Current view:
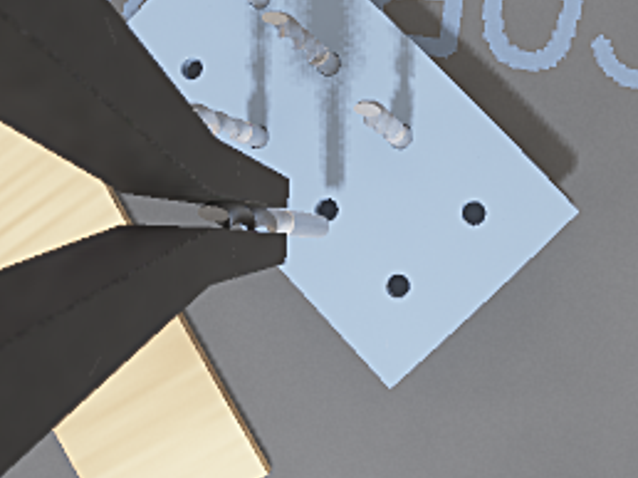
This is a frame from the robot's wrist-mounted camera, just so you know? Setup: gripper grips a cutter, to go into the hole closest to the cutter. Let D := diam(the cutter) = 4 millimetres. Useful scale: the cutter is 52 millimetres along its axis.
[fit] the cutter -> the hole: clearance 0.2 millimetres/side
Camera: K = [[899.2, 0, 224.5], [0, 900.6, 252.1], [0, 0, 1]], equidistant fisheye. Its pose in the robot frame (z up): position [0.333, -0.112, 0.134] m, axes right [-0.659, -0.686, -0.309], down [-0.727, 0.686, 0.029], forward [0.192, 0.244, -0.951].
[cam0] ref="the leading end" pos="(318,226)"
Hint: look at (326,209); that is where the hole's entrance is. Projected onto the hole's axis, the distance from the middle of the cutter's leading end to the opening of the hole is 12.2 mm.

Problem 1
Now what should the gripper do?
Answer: Shift the cutter 1.1 mm left and 3.1 mm up in the image. Then push it straight in.
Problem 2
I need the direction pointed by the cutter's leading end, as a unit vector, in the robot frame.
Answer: [-0.04, 0.00, -1.00]
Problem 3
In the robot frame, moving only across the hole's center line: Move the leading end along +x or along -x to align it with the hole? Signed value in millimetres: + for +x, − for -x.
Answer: 3.0
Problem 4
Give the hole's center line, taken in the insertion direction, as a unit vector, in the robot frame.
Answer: [0.00, 0.00, -1.00]
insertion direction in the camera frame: [0.31, -0.03, 0.95]
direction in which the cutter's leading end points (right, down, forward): [0.33, 0.00, 0.94]
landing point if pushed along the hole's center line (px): (332,226)
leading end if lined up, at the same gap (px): (312,208)
